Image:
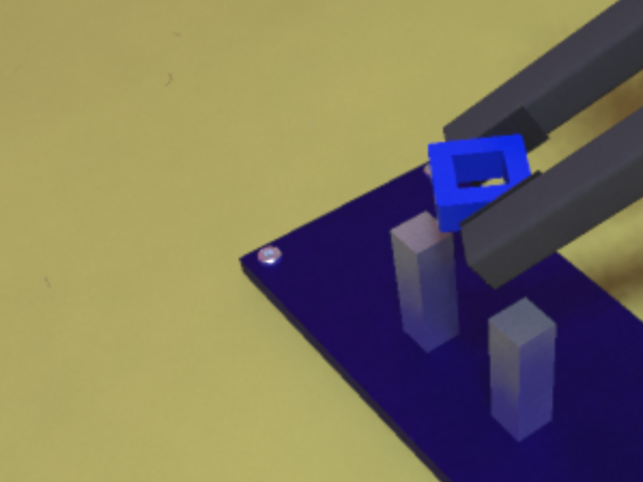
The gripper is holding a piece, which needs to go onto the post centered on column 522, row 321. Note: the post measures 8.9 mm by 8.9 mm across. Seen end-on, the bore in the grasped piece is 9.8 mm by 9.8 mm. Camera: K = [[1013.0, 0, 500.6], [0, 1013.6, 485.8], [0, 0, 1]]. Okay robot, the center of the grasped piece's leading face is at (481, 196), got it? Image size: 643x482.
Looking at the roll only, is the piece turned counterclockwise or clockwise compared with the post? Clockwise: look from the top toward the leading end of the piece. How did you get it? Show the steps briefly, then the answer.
Across its leading end, its midline runs from (434, 201) to (528, 191)
Matched to the post, that would run from (443, 217) to (518, 177)
So it's rolled about 31° clockwise
Final answer: clockwise

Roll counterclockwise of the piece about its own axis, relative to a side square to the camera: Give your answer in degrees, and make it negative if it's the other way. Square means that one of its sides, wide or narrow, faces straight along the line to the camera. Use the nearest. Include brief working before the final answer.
Across its leading end, its midline runs from (434, 201) to (528, 191)
Square to the camera, that would run from (434, 198) to (529, 195)
So it's rolled about 6° counterclockwise
Final answer: +6

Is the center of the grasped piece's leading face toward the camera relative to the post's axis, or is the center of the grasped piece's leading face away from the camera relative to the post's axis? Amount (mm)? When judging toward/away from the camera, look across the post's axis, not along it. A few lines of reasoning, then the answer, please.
Leading end at (481, 196), post at (522, 321)
Gap along the axis ≈ 9.3 mm
Pushed straight on, it lands at (483, 234)
Its miss has a component of 87.8 px away from the camera
Scale that way ≈ 3.66 px/mm
Offset = 87.8 / 3.66 = 24.0 mm
Final answer: away, 24.0 mm

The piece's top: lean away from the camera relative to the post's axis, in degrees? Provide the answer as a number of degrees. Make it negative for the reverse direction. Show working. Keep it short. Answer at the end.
If it were straight, the piece would be seen about 51° from end-on
It's seen about 51° from end-on
Its top leans 51 - 51 = 0°
Final answer: 0

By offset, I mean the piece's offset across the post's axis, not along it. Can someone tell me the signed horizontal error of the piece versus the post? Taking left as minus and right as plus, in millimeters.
-7.2 mm
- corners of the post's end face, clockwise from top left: (488, 319), (525, 297), (555, 323), (518, 346)
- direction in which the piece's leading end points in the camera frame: [0.01, 0.57, 0.82]
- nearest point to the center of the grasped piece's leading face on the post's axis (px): (522, 284)
